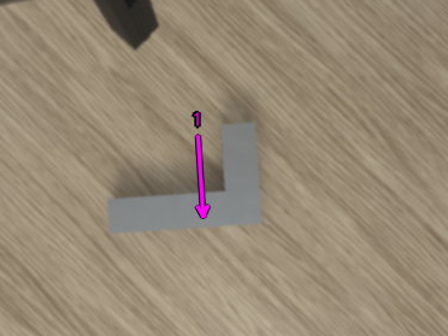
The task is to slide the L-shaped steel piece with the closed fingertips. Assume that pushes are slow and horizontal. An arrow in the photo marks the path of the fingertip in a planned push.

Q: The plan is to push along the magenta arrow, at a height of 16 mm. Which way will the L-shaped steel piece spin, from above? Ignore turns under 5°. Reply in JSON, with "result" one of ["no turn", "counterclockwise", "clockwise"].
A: {"result": "no turn"}

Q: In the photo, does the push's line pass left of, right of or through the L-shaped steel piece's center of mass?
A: Through it

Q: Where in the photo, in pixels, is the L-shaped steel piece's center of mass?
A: (202, 194)

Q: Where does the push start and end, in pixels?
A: From (197, 136) to (203, 216)
